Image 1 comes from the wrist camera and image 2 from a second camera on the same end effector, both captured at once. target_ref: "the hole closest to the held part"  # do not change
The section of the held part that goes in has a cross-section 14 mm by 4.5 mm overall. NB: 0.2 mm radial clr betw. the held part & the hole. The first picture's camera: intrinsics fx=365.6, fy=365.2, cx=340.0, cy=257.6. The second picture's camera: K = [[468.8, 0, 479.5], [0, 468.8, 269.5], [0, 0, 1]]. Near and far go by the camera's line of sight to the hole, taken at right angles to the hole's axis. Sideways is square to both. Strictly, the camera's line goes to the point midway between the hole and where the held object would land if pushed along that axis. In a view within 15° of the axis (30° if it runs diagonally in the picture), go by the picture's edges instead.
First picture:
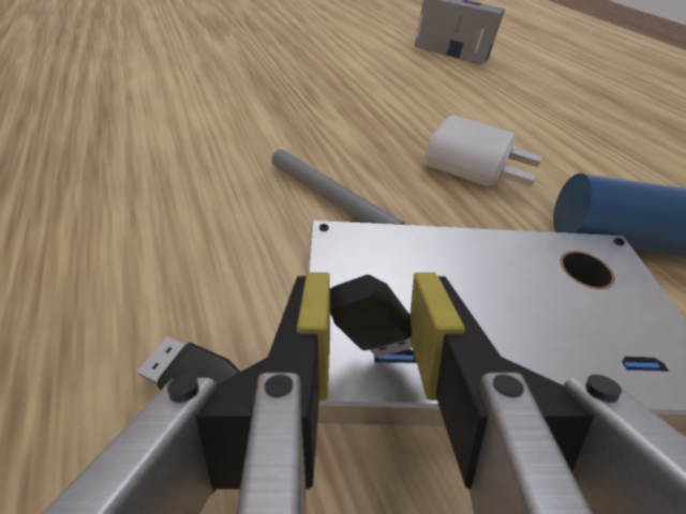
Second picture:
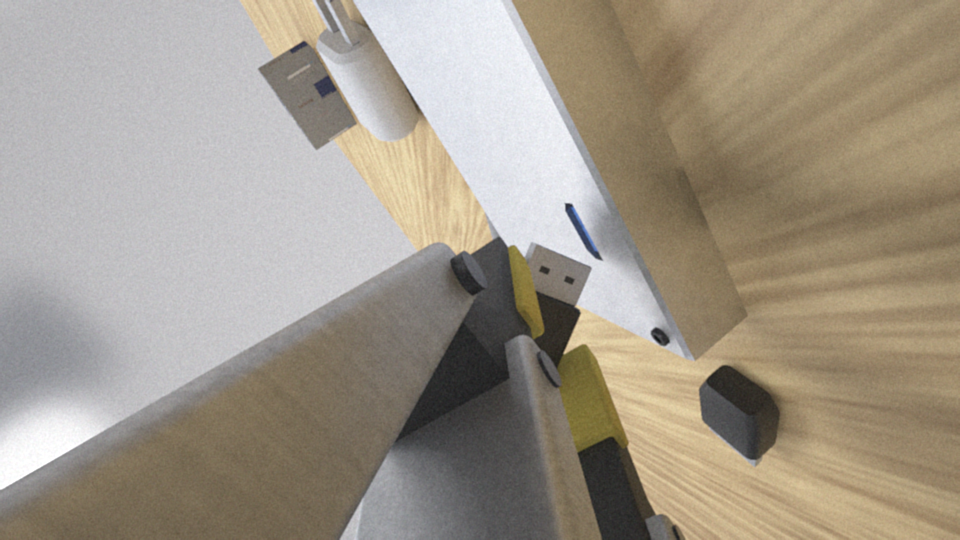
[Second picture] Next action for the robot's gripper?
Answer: Swing the held part's tail end 30° toward the top of the picture and 16° toward the viewer, pivoting on its leading end. Move the held part 0.9 mm toward the top of the picture. Then push it straight in.
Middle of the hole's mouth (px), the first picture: (396,355)
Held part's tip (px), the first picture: (397,345)
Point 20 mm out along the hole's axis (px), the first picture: (409,321)
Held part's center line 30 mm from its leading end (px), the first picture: (350,291)
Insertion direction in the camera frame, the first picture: [-0.06, 0.67, 0.74]
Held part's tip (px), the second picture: (560,253)
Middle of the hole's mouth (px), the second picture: (581,231)
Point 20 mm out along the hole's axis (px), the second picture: (506,289)
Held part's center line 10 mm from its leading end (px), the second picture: (541,298)
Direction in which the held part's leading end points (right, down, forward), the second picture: [0.38, -0.92, -0.07]
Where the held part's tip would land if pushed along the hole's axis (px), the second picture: (584,235)
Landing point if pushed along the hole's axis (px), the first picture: (393,356)

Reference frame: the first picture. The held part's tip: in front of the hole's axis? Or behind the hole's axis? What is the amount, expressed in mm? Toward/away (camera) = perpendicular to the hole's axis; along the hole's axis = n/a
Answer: In front, 0.5 mm

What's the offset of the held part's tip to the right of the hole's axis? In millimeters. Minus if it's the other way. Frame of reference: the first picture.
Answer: -0.8
